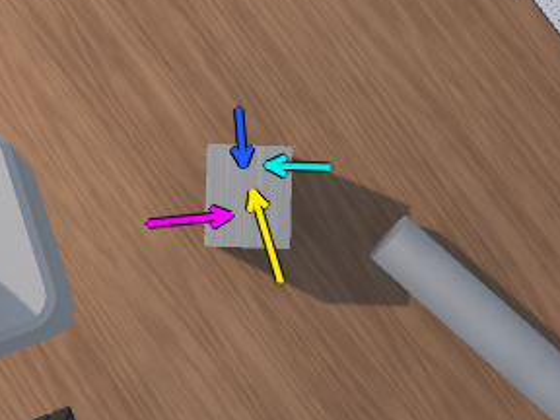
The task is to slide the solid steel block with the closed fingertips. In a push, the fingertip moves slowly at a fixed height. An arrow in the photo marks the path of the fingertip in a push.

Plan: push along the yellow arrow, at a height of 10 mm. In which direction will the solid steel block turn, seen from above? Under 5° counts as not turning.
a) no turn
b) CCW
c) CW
b
